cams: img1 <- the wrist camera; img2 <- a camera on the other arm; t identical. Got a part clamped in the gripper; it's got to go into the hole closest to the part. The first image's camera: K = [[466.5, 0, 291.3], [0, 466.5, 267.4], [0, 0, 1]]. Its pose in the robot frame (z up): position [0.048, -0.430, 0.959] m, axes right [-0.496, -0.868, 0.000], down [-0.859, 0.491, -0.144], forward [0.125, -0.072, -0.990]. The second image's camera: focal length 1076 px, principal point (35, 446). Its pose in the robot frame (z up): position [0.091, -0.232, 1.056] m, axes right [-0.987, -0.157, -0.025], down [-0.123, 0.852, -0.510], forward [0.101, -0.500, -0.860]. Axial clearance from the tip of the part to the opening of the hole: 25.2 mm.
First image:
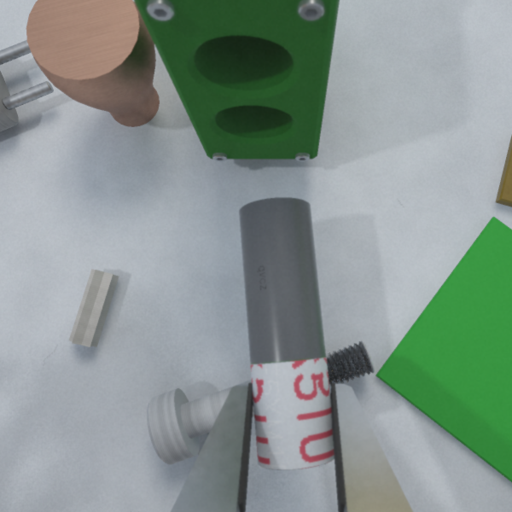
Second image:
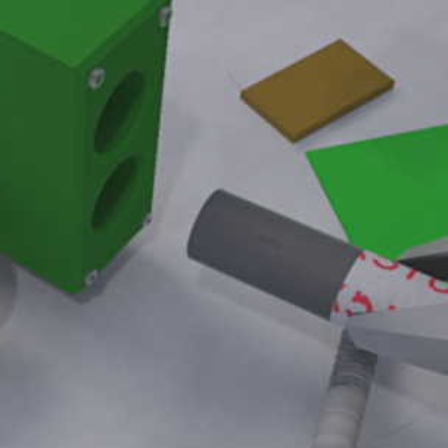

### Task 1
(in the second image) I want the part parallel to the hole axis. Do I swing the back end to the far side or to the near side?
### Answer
Near side

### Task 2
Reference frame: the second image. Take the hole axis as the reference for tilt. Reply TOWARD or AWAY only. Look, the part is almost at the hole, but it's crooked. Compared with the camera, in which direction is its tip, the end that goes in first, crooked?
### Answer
TOWARD

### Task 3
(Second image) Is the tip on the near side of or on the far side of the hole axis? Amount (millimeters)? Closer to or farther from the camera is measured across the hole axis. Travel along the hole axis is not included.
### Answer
4 mm to the far side

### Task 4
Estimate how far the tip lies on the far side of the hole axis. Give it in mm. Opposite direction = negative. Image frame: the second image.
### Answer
4

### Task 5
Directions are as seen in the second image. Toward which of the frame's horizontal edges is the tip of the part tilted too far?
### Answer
Toward the bottom edge

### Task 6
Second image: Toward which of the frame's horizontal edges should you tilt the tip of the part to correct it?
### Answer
Toward the top edge

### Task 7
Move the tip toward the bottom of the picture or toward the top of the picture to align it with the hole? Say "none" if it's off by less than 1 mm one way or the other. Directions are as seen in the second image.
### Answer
Down
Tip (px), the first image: (274, 208)
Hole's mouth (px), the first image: (254, 126)
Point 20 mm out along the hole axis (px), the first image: (253, 191)
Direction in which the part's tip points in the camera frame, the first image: [-0.09, -0.98, 0.17]
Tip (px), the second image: (204, 223)
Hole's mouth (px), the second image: (118, 196)
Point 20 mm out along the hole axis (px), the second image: (176, 228)
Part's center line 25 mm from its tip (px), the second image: (284, 258)
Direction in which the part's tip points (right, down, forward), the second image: [-0.83, -0.45, 0.32]
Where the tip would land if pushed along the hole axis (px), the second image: (131, 183)
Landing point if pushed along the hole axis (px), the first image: (275, 126)
